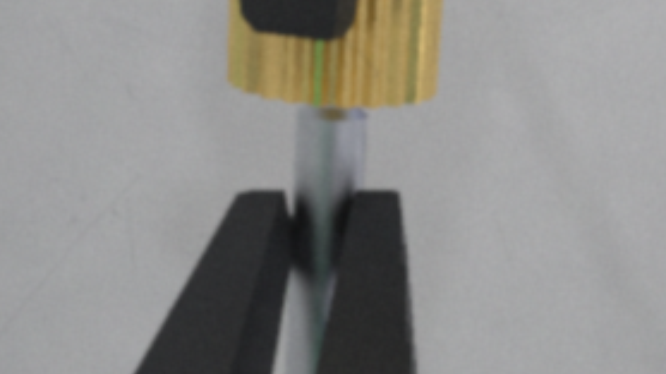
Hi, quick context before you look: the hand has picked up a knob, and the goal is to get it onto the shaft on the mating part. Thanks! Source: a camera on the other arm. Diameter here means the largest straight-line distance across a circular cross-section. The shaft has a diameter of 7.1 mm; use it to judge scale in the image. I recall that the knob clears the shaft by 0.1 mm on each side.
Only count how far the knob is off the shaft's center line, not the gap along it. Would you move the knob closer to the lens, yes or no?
No
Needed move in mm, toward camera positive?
-11.2 mm
